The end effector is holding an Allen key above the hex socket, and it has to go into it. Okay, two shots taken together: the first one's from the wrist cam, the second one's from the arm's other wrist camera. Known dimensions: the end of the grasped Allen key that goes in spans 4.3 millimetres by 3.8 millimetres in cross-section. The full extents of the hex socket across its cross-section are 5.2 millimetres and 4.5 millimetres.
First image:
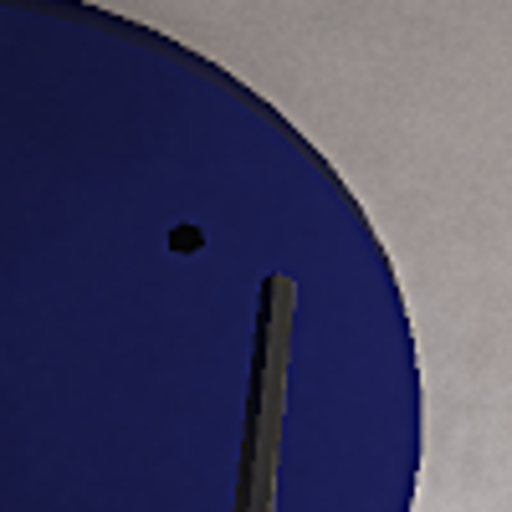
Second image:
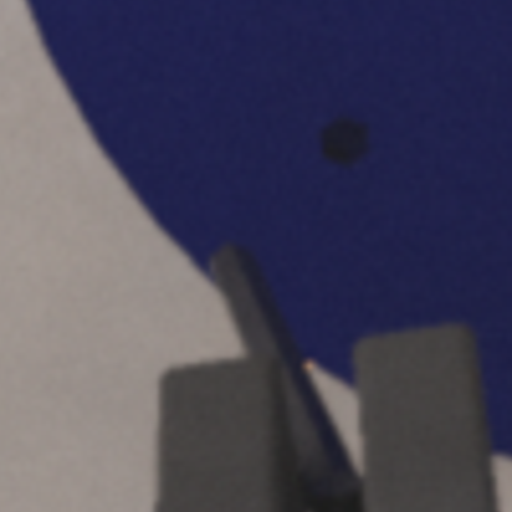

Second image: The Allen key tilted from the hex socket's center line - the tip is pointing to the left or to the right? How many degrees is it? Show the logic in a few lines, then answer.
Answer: Tip at (232, 264)
50 mm back along its center line: (310, 438)
If it were straight, that would be at (213, 494)
The difference has a component of 95.1 px to the right
At about 13.94 px/mm, that's 95.1 / 13.94 = 6.8 mm
Its back end leans asin(6.8 / 50) = 8° that way, so its tip points to the left
Answer: Left, 8°
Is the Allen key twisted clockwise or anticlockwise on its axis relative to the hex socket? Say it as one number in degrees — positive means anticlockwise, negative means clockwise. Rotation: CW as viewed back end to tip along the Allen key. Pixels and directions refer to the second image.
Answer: +1
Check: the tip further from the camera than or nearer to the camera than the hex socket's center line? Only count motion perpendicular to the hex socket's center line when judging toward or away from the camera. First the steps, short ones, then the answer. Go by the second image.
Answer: The second image: tip at (232, 264), hex socket at (345, 141)
The first image: tip at (278, 285), hex socket at (185, 238)
Let g be the gap along the axis, d the offset away from the second image's camera, and s the offset to the right in the second image
s ≈ -10.1 mm
In the second image it looks 10.3 mm out along the axis: 0.28 g + 0.96 d + 0.07 s = 10.3
In the first image it looks 6.3 mm out along the axis: 0.53 g - 0.85 d - 0.08 s = 6.3
Solving: g = 19.6 mm, d = 5.8 mm
Answer: Further
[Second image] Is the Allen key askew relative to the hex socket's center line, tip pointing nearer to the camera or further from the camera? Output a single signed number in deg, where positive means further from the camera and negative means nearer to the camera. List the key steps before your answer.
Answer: Tip at (232, 264)
50 mm back along its center line: (310, 438)
If it were straight, that would be at (213, 494)
The difference has a component of 55.4 px nearer to the camera
At about 12.82 px/mm, that's 55.4 / 12.82 = 4.3 mm
Its back end leans asin(4.3 / 50) = 5° that way, so its tip points further from the camera
Answer: +5
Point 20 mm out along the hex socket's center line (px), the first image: (192, 325)
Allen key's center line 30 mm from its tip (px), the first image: (259, 455)
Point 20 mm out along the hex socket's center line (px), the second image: (348, 207)
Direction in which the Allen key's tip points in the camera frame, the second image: [-0.16, -0.39, 0.91]
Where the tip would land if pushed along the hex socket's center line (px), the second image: (238, 196)
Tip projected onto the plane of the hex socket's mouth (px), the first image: (266, 202)
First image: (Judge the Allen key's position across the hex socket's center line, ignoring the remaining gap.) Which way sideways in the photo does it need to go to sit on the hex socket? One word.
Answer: left
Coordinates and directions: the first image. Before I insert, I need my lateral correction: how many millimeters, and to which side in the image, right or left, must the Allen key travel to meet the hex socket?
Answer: 10.7 mm, left
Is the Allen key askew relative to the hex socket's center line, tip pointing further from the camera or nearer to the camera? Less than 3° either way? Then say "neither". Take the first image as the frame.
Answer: Nearer
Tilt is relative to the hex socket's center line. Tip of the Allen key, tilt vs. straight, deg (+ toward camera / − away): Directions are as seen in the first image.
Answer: 4°
